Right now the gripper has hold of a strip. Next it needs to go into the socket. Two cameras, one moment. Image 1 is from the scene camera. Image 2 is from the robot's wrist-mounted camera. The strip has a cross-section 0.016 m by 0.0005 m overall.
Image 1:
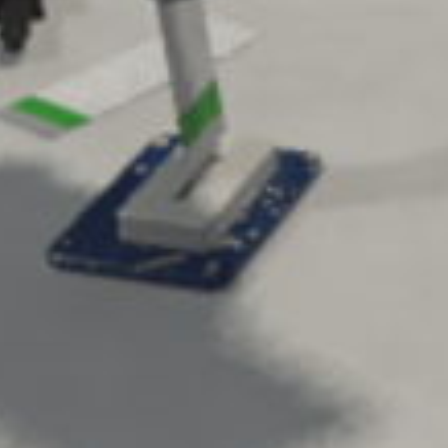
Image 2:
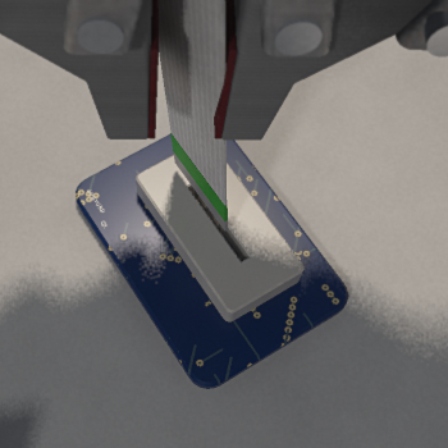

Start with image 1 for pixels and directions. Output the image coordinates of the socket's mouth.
(198, 175)
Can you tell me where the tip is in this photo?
(206, 151)
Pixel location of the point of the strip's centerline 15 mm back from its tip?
(191, 70)
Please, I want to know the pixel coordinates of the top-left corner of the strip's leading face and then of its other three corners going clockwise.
(223, 131), (225, 131), (189, 172), (186, 172)
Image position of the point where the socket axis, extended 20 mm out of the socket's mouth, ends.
(190, 66)
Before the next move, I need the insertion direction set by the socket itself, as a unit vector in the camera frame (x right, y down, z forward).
[0.04, 0.90, 0.43]
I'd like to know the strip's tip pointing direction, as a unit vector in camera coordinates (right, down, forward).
[0.13, 0.91, 0.39]
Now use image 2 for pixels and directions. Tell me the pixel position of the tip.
(200, 195)
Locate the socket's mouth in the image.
(218, 220)
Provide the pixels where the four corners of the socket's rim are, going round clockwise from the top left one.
(187, 186), (195, 182), (249, 256), (241, 260)
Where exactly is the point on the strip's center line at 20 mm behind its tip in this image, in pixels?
(195, 135)
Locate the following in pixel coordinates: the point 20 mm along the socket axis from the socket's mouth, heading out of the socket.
(227, 158)
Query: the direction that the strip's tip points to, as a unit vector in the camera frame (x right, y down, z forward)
[0.10, 0.29, 0.95]
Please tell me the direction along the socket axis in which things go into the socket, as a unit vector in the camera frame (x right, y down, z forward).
[0.02, 0.35, 0.94]
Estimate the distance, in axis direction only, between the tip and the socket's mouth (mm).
2.0
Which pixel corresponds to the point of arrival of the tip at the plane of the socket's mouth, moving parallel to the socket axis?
(200, 201)
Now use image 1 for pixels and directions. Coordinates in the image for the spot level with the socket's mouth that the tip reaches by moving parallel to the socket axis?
(207, 161)
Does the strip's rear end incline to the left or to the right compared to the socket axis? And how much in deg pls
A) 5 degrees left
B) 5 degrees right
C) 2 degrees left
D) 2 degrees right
A
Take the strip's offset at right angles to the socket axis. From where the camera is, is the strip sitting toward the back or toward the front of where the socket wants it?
back
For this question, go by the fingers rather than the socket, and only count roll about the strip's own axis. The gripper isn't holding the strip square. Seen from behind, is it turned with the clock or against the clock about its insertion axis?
It's turned against the clock.
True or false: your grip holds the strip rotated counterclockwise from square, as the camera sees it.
True
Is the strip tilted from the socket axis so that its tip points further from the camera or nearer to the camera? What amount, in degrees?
2 degrees nearer
